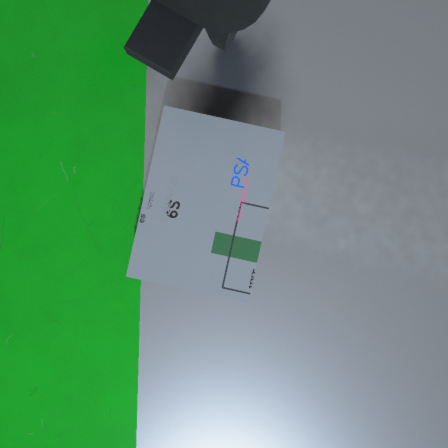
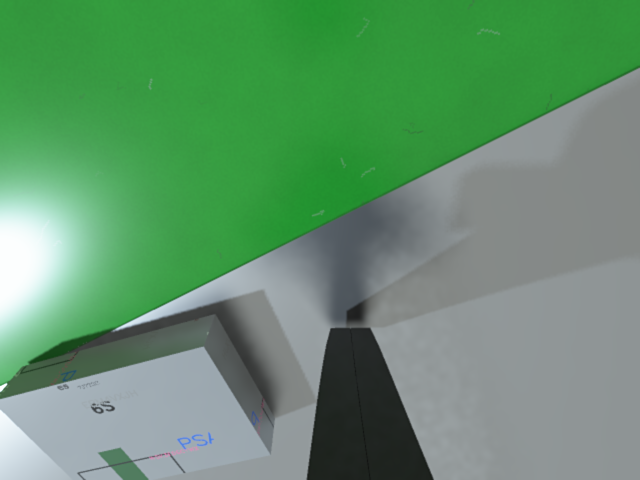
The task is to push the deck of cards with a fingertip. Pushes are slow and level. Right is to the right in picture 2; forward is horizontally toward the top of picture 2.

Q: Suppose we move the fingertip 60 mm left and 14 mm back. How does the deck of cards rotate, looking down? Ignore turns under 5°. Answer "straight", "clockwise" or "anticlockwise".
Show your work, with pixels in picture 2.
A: The push goes from [349, 334] to [194, 361].
In picture 2, it goes mostly left.
The center of mass is at [146, 410]. Projected to the push's height, it's at [150, 401].
The push's line passes above the center of mass.
Pushing left, above the center of mass, turns it counterclockwise.
Answer: anticlockwise
